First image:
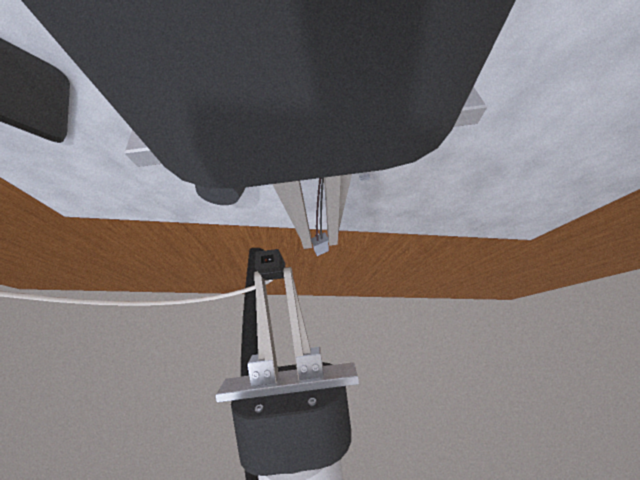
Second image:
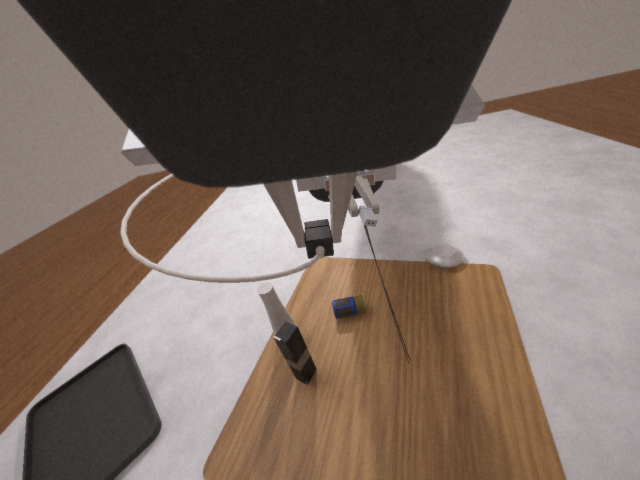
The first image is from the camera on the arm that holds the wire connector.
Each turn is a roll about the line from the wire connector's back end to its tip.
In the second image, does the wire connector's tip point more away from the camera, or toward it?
Toward
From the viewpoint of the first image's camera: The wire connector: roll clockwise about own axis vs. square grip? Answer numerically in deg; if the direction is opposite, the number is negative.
-18
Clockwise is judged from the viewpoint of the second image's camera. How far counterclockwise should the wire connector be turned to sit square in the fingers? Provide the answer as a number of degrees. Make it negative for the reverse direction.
18
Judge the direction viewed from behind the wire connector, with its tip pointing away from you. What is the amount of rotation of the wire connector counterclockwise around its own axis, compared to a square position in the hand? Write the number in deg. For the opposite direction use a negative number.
18
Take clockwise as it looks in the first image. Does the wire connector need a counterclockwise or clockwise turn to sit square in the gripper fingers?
Clockwise
